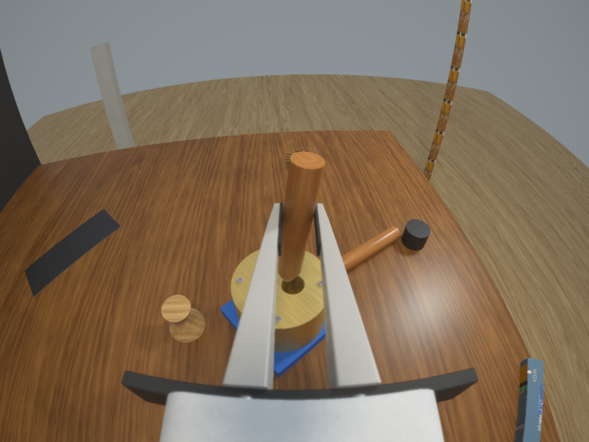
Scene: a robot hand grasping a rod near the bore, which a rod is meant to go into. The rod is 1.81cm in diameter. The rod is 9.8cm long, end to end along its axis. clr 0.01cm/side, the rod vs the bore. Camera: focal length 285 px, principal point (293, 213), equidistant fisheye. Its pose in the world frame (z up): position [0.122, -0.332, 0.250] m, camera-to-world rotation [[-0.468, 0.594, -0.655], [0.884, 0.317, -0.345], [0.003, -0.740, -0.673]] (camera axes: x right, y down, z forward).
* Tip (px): (287, 277)
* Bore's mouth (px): (292, 284)
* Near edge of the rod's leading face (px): (287, 281)
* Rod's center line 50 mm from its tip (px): (295, 228)
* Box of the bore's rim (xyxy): [280, 274, 303, 293]
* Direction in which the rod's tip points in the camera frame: [-0.12, 0.76, 0.64]
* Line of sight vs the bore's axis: 33.5°
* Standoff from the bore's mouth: 18.5 mm
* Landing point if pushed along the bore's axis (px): (287, 290)
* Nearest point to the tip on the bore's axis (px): (292, 270)
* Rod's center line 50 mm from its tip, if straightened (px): (285, 229)
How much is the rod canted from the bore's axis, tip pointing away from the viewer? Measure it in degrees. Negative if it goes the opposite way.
-2.2
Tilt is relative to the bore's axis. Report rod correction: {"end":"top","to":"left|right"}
{"end":"top","to":"left"}
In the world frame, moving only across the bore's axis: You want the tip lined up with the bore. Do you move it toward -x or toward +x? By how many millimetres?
-x, 7.2 mm
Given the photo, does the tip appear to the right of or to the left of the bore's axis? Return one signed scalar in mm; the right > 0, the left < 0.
-4.0
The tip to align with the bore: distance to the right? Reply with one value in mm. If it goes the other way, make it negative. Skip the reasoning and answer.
4.0
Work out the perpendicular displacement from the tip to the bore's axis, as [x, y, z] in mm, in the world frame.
[-7.2, 0.5, 0.0]
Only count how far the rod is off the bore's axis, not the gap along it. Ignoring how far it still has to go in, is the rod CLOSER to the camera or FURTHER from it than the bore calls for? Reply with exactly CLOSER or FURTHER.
CLOSER
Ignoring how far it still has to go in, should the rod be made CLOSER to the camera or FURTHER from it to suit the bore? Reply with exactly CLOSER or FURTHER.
FURTHER
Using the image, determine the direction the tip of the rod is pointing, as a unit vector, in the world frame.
[0.09, -0.09, -0.99]
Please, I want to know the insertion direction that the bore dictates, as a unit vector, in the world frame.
[0.00, 0.00, -1.00]
